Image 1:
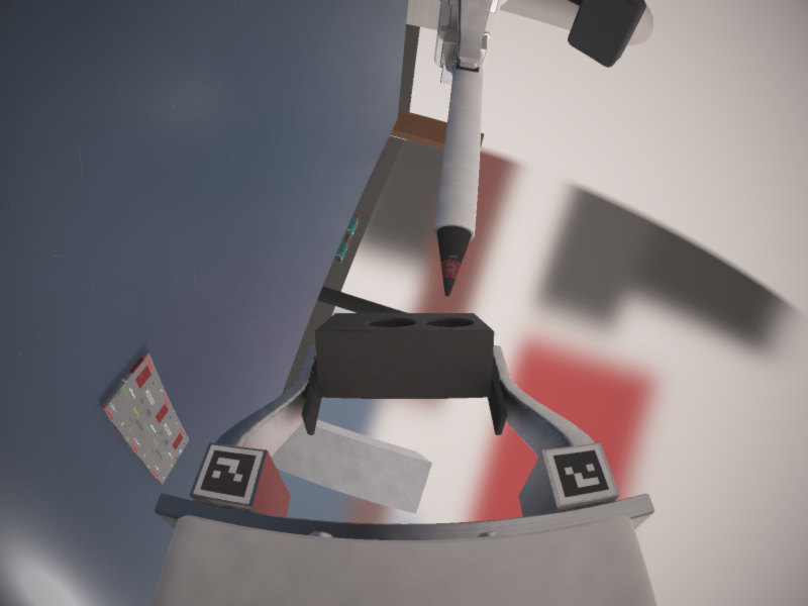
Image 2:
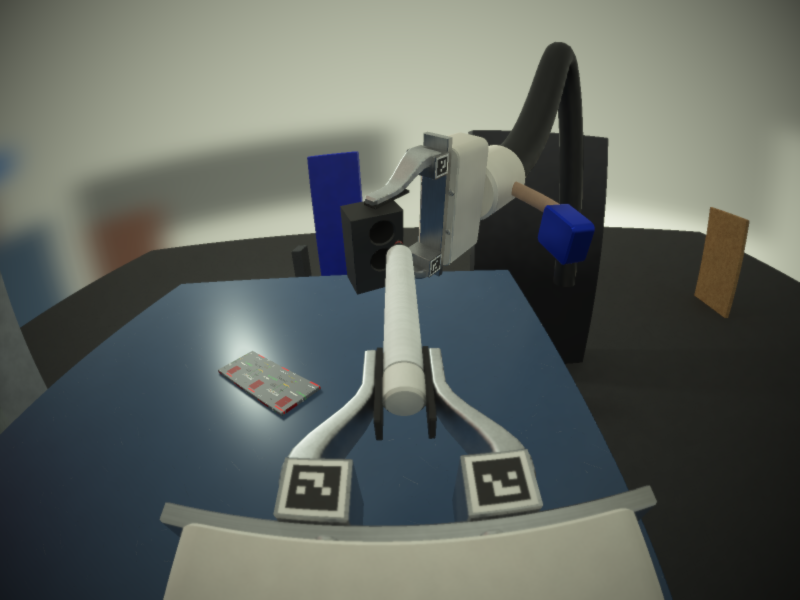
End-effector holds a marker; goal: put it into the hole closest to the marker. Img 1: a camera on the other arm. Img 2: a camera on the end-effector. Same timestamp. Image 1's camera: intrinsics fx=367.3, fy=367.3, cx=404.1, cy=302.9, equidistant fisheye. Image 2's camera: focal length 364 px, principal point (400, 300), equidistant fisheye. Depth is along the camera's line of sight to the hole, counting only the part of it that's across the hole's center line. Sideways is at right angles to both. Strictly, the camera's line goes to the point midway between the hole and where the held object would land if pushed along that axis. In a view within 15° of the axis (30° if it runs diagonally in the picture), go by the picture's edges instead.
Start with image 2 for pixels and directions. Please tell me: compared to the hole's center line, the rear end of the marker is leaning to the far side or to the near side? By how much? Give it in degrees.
20° to the near side
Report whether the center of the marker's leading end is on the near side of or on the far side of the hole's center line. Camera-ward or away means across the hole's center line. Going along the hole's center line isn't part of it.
Far side
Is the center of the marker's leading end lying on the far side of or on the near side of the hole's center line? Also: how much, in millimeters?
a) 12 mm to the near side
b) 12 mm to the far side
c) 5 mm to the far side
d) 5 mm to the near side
c
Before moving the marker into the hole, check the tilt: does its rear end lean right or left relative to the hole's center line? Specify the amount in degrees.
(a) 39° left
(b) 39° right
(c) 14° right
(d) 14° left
d
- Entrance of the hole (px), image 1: (448, 321)
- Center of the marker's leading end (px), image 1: (447, 295)
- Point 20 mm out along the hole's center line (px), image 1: (449, 263)
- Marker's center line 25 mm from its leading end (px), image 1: (454, 227)
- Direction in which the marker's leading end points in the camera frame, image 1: [-0.14, 0.96, -0.26]
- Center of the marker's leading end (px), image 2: (398, 240)
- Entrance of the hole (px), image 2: (382, 232)
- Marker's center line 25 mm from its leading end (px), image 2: (399, 258)
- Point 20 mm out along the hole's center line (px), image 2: (395, 249)
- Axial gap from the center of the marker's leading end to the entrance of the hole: 10 mm
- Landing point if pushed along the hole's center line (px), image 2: (392, 232)
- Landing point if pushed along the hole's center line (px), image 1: (446, 325)
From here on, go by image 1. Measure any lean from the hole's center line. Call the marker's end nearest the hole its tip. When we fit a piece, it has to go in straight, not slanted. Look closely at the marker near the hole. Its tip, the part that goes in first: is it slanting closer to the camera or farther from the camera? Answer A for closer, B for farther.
A
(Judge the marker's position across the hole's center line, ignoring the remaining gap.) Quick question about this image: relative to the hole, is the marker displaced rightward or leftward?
It's displaced leftward.
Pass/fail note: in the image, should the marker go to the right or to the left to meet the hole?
To the right
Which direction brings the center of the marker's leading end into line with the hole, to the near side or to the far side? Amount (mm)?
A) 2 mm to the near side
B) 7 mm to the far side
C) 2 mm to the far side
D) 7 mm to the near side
B
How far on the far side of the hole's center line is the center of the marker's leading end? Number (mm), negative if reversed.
-7
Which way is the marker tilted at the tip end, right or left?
Left
